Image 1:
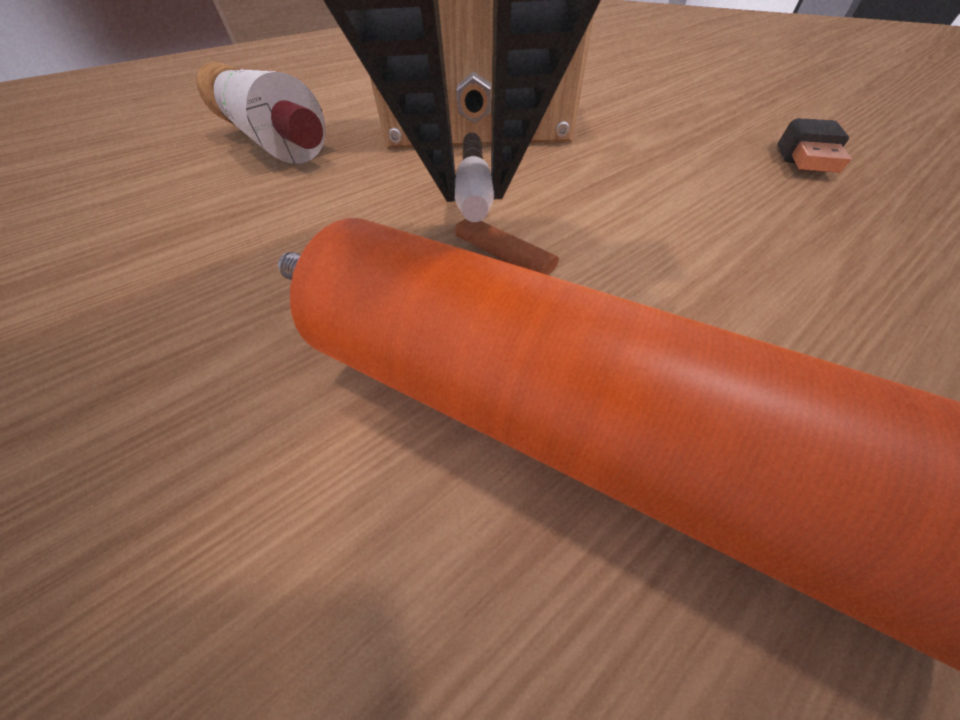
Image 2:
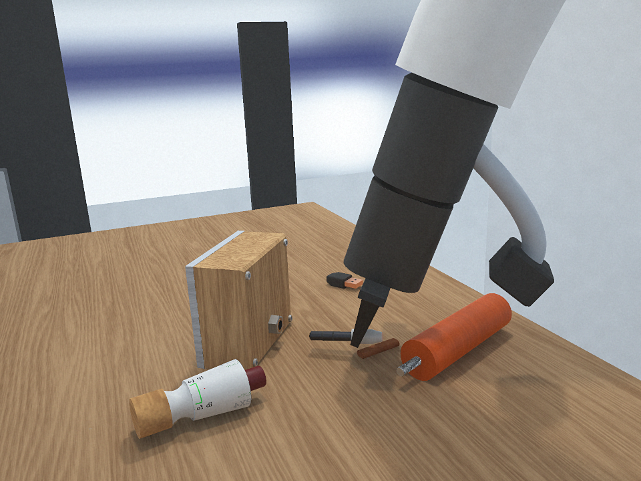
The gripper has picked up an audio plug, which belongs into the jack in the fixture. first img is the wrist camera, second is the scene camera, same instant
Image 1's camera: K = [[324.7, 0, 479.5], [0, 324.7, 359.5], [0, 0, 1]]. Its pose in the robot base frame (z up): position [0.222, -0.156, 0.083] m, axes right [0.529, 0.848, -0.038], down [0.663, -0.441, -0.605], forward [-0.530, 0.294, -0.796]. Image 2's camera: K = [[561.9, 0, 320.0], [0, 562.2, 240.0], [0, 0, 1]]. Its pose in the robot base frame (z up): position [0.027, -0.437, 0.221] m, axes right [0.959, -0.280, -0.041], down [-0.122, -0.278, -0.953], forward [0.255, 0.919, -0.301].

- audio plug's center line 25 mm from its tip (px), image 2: (345, 336)
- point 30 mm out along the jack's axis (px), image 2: (320, 329)
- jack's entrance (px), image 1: (474, 101)

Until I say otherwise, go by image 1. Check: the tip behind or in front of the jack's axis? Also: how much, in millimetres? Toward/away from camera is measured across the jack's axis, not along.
6 mm behind
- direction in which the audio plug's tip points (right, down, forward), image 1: [-0.03, -0.75, 0.66]
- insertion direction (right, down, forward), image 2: [-0.96, -0.05, 0.29]
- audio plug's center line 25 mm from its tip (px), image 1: (473, 169)
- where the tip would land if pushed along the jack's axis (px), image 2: (280, 332)
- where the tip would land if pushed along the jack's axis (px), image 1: (473, 120)
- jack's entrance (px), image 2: (280, 325)

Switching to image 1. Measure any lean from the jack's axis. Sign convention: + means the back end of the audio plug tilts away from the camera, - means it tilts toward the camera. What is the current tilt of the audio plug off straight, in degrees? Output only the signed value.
-4

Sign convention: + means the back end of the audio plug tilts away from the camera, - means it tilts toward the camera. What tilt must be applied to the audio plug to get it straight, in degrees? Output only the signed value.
+4
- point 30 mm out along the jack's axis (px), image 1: (471, 131)
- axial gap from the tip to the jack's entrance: 22 mm
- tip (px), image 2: (310, 335)
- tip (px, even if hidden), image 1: (471, 142)
